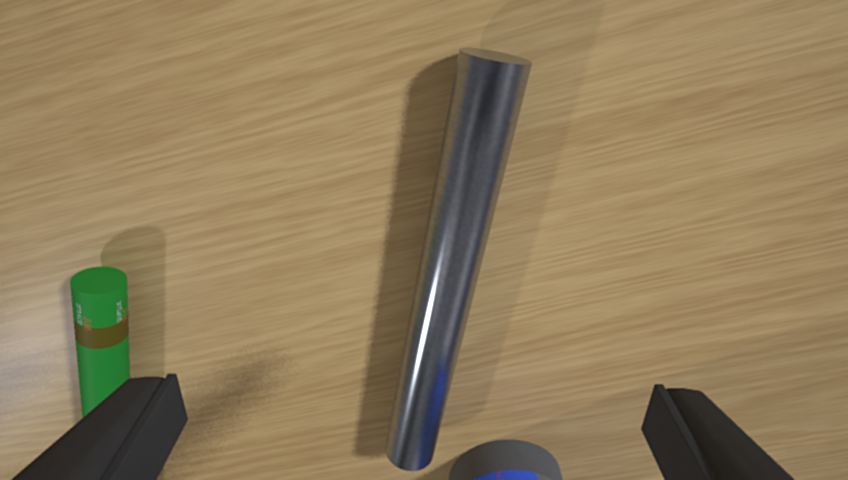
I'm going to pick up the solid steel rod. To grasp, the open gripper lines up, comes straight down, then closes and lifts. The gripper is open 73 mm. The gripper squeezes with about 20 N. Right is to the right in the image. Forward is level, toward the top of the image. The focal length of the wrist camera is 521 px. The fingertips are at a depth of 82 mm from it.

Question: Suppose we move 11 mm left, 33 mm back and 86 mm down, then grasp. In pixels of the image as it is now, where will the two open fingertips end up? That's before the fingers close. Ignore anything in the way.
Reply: (277, 280) and (496, 285)

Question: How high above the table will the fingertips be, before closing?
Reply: 6 mm

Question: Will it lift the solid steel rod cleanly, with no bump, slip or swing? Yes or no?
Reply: Yes
